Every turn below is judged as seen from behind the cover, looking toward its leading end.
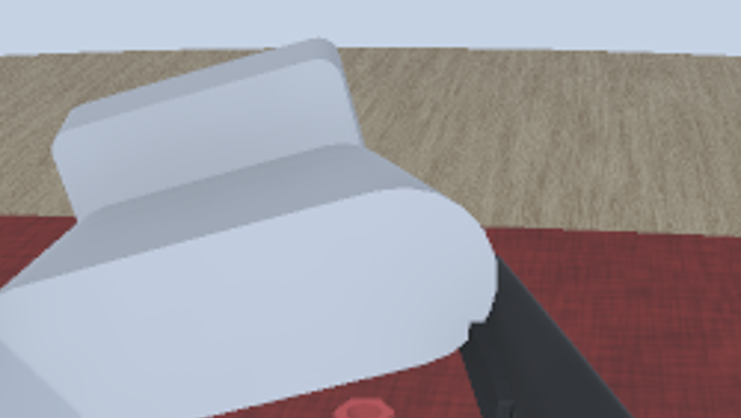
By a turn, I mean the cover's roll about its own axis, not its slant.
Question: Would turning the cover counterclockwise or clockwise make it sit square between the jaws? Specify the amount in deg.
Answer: clockwise, 18 deg
